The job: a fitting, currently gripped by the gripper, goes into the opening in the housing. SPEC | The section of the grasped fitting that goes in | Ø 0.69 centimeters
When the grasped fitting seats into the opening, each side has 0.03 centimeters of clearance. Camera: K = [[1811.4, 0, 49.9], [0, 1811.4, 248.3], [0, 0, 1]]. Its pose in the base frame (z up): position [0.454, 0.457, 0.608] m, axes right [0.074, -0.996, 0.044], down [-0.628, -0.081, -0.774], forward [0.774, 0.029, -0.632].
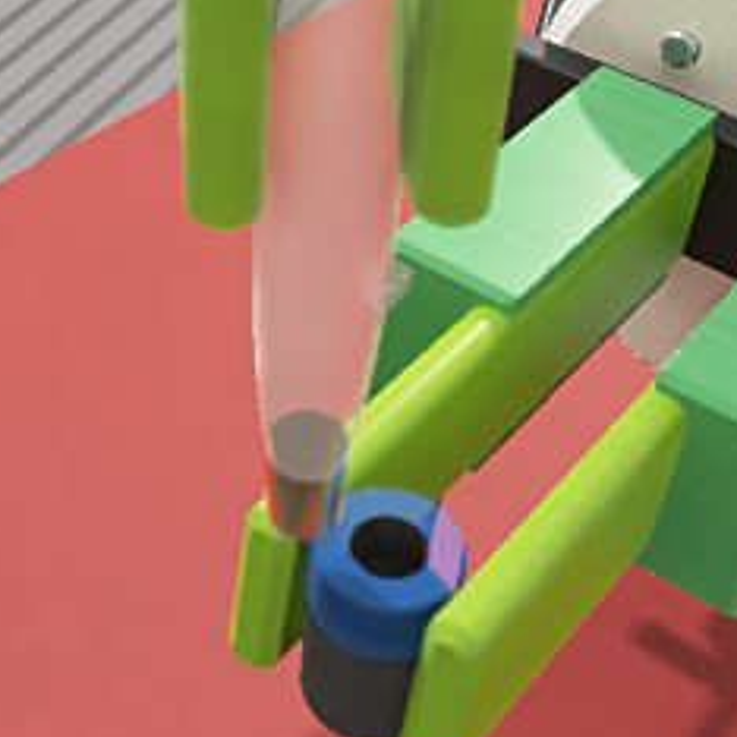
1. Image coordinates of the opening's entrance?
(389, 547)
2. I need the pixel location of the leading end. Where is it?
(302, 510)
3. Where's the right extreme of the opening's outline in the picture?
(430, 552)
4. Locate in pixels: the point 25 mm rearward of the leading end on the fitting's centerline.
(318, 313)
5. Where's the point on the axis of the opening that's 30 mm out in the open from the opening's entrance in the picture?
(419, 320)
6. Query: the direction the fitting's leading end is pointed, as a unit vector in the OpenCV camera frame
[0.05, 0.73, 0.68]
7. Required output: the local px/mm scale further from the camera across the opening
8.6
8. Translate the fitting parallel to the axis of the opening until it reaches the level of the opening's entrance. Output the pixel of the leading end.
(299, 559)
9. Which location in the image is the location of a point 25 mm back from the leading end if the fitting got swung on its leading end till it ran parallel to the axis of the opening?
(318, 313)
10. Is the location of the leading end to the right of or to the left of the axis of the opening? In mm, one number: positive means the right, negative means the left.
-8.1
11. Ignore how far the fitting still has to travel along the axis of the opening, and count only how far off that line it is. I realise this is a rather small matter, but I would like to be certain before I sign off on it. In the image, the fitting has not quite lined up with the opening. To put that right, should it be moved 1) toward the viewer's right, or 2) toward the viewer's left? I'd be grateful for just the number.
1
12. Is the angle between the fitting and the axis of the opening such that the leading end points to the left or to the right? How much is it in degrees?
0°
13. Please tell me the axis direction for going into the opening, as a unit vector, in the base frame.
[0.07, -0.09, -0.99]
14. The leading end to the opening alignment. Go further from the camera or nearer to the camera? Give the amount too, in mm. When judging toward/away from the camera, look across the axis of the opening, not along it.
2.8 mm further
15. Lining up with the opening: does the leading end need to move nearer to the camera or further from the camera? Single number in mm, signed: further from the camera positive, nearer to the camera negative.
2.8
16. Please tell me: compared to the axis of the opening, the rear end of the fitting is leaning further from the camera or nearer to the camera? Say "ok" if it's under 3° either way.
ok
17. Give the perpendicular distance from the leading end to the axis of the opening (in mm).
8.5
